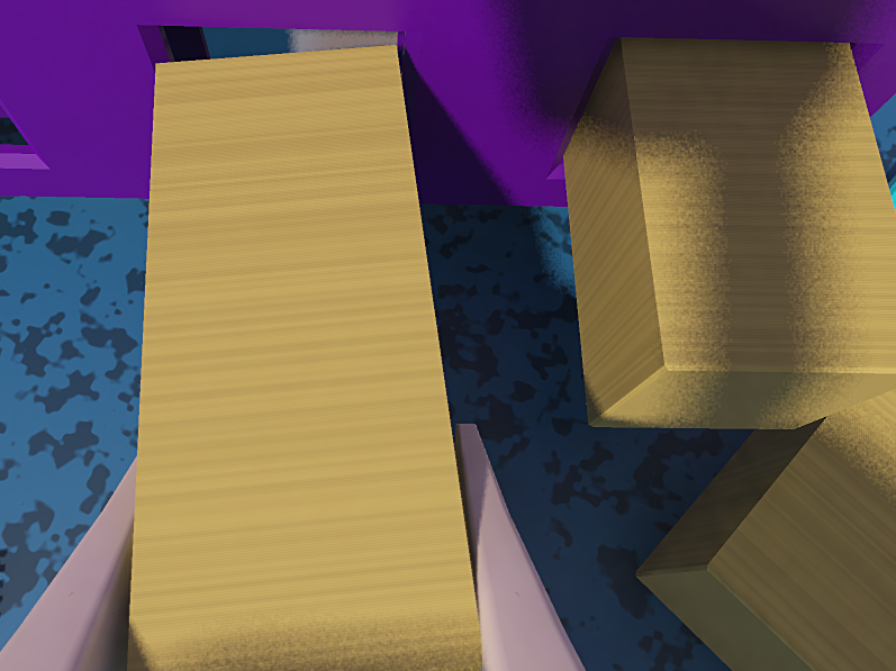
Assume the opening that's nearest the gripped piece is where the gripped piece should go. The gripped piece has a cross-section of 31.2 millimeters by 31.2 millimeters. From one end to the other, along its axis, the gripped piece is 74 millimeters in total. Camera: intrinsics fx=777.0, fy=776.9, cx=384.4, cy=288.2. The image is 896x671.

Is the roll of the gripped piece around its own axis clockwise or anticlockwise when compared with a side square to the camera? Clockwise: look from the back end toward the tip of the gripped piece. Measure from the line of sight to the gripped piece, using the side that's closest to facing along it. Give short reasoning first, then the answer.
Across its tip, its midline runs from (187, 136) to (391, 119)
Square to the camera, that would run from (186, 131) to (391, 124)
So it's rolled about 4° anticlockwise
So: Anticlockwise

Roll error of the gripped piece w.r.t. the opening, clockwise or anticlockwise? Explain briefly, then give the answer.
Across its tip, its midline runs from (187, 136) to (391, 119)
Matched to the opening, that would run from (187, 134) to (391, 122)
So it's rolled about 2° anticlockwise
So: Anticlockwise

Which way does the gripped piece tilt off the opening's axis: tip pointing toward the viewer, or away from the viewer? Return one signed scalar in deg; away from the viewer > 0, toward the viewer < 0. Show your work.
If it were straight, the gripped piece would be seen about 57° from end-on
It's seen about 51° from end-on
Its back end leans 57 - 51 = 6° toward the viewer, so its tip points away from the viewer
So: 6

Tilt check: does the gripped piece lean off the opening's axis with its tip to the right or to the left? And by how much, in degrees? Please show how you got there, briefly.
Tip at (290, 128)
50 mm back along its center line: (308, 461)
If it were straight, that would be at (269, 471)
The difference has a component of 37.3 px to the right
At about 8.32 px/mm, that's 37.3 / 8.32 = 4.5 mm
Its back end leans asin(4.5 / 50) = 5° that way, so its tip points to the left
So: Left, 5°

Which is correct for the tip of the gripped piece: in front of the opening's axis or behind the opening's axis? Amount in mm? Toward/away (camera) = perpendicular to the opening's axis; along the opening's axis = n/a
In front, 0.4 mm

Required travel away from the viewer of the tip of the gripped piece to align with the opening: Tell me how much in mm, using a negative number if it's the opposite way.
0.4

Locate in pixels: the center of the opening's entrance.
(291, 111)

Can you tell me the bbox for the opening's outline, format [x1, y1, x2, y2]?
[156, 35, 405, 170]

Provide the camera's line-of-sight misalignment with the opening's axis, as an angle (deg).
55°

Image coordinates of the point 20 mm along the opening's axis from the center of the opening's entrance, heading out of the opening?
(284, 232)

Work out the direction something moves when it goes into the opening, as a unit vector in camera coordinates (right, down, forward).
[0.00, -0.93, 0.38]

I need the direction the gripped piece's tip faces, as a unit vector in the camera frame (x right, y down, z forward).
[-0.10, -0.88, 0.46]

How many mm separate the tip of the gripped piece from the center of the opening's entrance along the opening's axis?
3.1 mm

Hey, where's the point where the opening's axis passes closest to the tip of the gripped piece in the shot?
(290, 129)

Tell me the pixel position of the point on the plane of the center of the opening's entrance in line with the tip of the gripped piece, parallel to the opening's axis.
(291, 110)
